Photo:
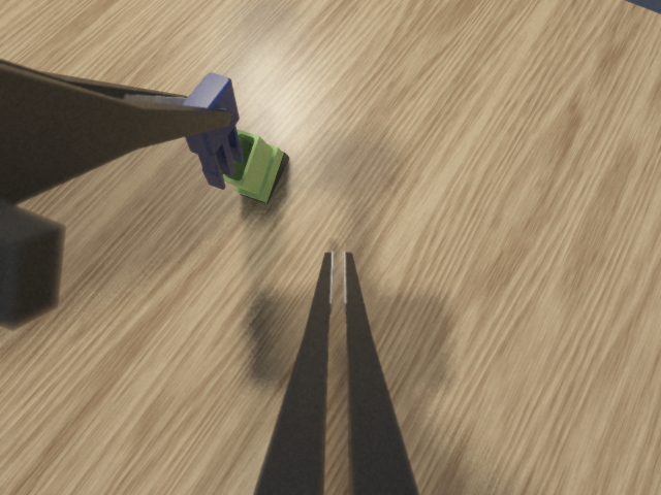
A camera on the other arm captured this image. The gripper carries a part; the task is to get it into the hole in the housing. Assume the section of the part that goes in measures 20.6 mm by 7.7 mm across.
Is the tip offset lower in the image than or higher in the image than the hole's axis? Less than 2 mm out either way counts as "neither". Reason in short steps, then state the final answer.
Tip at (226, 171), hole at (239, 157)
Gap along the axis ≈ 7.3 mm
Pushed straight in, it lands at (232, 175)
Its miss has a component of 17.7 px down in the image
Scale that way ≈ 2.15 px/mm
Offset = 17.7 / 2.15 = 8.2 mm
=> Lower
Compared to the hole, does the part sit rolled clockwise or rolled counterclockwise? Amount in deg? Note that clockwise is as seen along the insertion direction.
2° clockwise
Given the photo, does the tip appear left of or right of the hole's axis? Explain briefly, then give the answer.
Tip at (226, 171), hole at (239, 157)
Gap along the axis ≈ 7.3 mm
Pushed straight in, it lands at (232, 175)
Its miss has a component of 7.2 px left
Scale that way ≈ 2.09 px/mm
Offset = 7.2 / 2.09 = 3.4 mm
=> Left
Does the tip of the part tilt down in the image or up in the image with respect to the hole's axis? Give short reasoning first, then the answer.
Tip at (226, 171)
30 mm back along its center line: (211, 121)
If it were straight, that would be at (196, 154)
The difference has a component of 35.2 px up in the image
At about 2.62 px/mm, that's 35.2 / 2.62 = 13.4 mm
Its tail end leans asin(13.4 / 30) = 27° that way, so its tip points down in the image
=> Down
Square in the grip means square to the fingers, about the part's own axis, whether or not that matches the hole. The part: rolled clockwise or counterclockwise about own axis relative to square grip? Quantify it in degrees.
2° clockwise
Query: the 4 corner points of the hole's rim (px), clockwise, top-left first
(238, 132), (255, 138), (240, 182), (224, 176)
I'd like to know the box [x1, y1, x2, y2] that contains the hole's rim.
[224, 132, 255, 182]
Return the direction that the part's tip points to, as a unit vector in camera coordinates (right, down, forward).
[-0.03, 0.48, 0.87]
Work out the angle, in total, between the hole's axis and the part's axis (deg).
28
